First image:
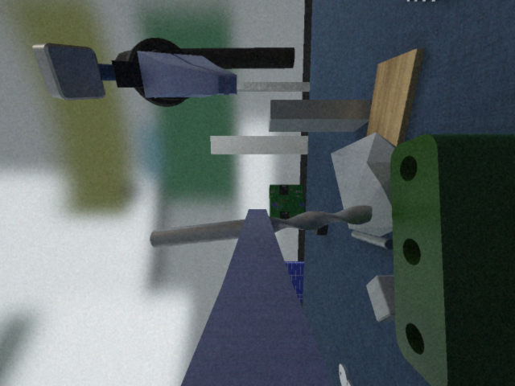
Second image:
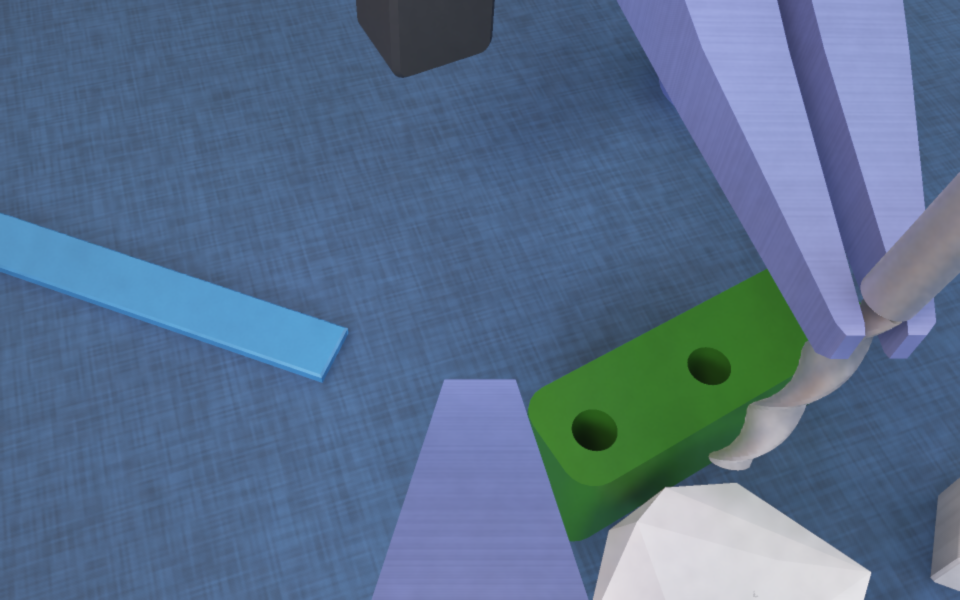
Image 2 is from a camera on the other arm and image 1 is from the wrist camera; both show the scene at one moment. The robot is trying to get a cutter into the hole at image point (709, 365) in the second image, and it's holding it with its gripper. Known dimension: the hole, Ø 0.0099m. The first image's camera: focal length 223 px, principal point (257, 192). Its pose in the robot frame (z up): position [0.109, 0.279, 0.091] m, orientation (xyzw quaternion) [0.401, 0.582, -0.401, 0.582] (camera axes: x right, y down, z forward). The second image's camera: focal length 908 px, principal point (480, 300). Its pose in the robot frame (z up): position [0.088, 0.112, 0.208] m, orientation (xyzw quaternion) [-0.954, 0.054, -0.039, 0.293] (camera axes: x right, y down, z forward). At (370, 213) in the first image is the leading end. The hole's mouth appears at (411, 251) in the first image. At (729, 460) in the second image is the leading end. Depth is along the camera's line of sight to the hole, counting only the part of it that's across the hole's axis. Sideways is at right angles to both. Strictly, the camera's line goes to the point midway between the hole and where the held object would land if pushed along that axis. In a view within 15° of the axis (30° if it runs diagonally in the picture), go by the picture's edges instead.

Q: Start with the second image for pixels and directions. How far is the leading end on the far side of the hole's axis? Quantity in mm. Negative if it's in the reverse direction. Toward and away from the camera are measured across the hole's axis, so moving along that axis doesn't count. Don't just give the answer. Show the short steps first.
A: The second image: leading end at (729, 460), hole at (709, 365)
The first image: leading end at (370, 213), hole at (411, 251)
Let g be the gap along the axis, d the offset away from the second image's camera, and s the offset to the right in the second image
s ≈ 13.2 mm
In the second image it looks -15.7 mm out along the axis: 0.56 g + 0.83 d - 0.05 s = -15.7
In the first image it looks 13.8 mm out along the axis: 0.83 g - 0.13 d + 0.54 s = 13.8
Solving: g = 4.7 mm, d = -21.3 mm
=> -21.3
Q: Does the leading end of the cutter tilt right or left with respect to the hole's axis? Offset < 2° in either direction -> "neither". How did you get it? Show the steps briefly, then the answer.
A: Leading end at (729, 460)
50 mm back along its center line: (855, 331)
If it were straight, that would be at (813, 330)
The difference has a component of 37.8 px right
At about 6.6 px/mm, that's 37.8 / 6.6 = 5.7 mm
Its back end leans asin(5.7 / 50) = 7° that way, so its leading end points left
=> left
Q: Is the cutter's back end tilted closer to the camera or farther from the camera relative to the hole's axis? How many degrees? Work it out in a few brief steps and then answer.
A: Leading end at (729, 460)
50 mm back along its center line: (855, 331)
If it were straight, that would be at (813, 330)
The difference has a component of 19.6 px farther from the camera
At about 4.85 px/mm, that's 19.6 / 4.85 = 4.0 mm
Its back end leans asin(4.0 / 50) = 5° that way, so its leading end points closer to the camera
=> 5° farther
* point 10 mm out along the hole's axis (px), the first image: (384, 251)
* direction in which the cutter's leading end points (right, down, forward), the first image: [0.99, -0.13, -0.06]
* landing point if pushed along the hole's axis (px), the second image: (723, 469)
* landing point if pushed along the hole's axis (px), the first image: (379, 213)
